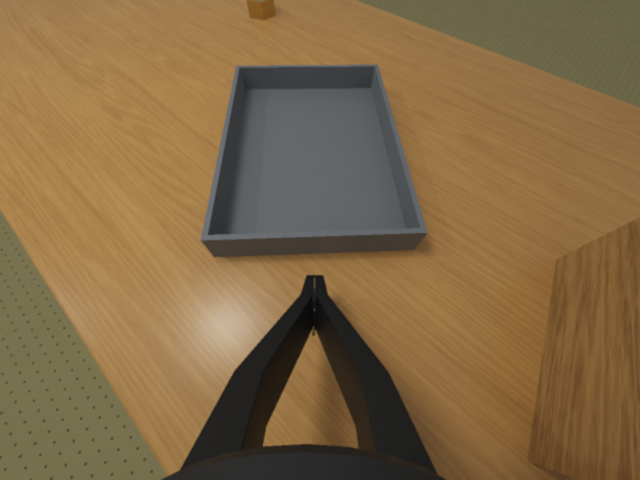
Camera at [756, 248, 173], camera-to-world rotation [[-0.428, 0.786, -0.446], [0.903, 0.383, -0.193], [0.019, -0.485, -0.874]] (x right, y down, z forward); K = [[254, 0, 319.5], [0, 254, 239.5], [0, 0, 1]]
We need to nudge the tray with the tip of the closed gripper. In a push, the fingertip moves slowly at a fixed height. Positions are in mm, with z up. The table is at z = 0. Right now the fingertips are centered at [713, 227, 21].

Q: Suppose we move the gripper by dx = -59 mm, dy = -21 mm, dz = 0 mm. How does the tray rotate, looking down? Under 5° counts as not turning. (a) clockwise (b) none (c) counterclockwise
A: b

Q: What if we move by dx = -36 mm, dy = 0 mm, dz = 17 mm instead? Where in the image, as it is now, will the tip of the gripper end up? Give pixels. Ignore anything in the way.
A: [340, 230]

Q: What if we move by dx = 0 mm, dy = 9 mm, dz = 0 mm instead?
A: [328, 297]
